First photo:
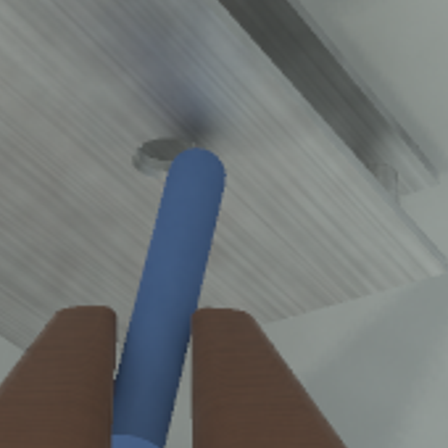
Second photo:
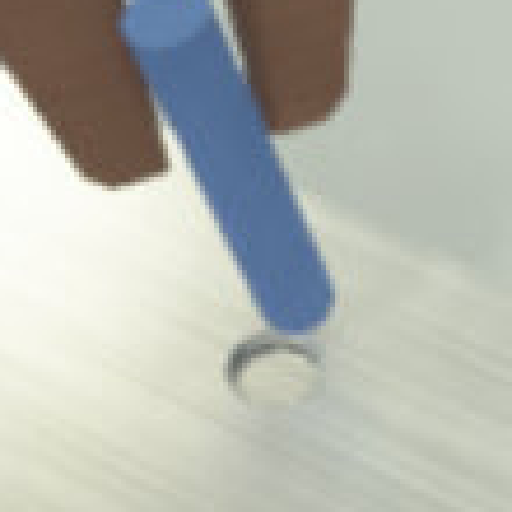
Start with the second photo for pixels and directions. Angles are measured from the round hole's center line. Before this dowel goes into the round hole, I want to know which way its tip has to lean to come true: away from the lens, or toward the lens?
Toward the lens
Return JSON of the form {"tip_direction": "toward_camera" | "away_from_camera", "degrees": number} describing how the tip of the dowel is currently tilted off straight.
{"tip_direction": "away_from_camera", "degrees": 3}
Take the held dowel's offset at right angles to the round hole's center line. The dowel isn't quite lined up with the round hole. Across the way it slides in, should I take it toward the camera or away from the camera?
toward
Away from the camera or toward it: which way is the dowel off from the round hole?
away
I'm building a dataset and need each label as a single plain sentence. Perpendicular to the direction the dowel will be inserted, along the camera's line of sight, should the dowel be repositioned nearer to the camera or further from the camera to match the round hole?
It should be repositioned nearer to the camera.
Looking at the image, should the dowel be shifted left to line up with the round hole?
Yes
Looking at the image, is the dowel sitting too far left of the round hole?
No
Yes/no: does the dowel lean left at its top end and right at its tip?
yes
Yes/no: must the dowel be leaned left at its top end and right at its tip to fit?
no
